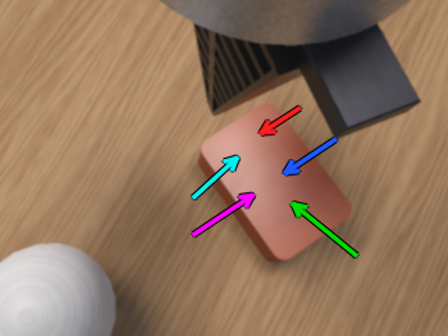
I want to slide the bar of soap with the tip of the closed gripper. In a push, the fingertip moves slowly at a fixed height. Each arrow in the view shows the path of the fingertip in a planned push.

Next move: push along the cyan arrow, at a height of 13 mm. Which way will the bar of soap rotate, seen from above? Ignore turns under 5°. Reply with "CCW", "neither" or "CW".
CW
